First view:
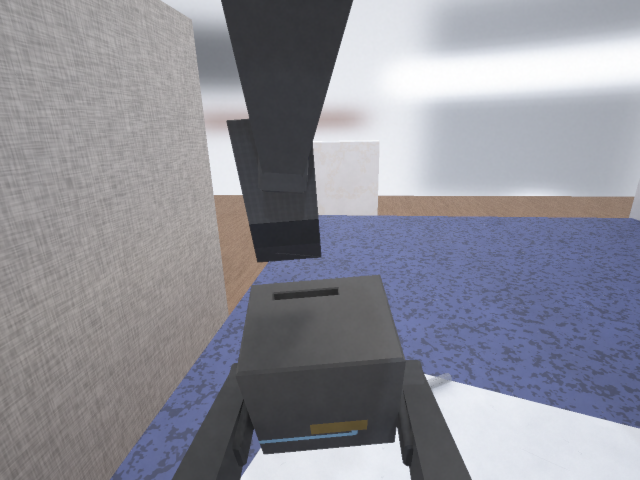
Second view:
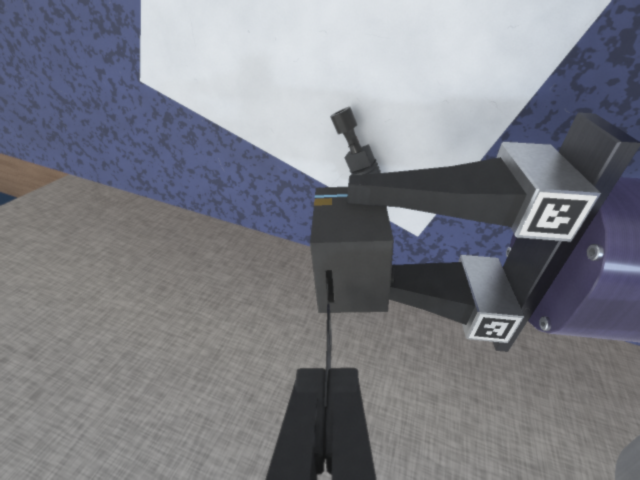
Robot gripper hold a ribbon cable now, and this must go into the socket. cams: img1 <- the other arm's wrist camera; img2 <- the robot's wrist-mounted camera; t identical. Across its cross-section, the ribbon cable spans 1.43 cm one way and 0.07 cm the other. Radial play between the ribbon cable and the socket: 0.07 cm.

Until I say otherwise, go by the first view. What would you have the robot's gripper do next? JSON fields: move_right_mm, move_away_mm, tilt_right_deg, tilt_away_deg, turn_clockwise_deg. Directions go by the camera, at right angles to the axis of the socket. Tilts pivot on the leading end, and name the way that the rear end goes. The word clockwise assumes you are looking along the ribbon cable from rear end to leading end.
{"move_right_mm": 2.6, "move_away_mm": -0.3, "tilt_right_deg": 0, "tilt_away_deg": 0, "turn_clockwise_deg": 0}
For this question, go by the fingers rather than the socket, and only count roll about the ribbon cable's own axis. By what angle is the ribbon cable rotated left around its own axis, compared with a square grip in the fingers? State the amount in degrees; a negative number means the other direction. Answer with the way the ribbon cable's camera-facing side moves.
0
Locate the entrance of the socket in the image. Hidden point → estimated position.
(305, 293)
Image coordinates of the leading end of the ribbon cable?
(289, 259)
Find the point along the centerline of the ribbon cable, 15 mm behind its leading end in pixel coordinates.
(280, 199)
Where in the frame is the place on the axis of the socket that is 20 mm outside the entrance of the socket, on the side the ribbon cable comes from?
(297, 223)
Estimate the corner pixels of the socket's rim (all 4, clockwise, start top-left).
(273, 293), (337, 287), (338, 294), (272, 299)
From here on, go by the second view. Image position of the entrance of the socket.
(330, 287)
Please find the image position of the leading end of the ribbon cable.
(329, 318)
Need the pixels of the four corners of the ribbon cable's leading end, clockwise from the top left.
(327, 303), (329, 303), (332, 332), (329, 332)
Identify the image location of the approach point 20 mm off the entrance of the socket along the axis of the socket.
(328, 338)
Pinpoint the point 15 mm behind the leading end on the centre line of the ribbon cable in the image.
(328, 361)
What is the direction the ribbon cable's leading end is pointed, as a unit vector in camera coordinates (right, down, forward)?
[0.03, -0.62, 0.78]
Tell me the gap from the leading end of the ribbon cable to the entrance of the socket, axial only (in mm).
11 mm
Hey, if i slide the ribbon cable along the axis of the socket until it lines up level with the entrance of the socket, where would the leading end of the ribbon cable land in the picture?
(330, 292)
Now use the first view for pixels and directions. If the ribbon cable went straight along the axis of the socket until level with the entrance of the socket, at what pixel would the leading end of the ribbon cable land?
(294, 294)
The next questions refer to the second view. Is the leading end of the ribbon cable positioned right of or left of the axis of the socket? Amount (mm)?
0 mm
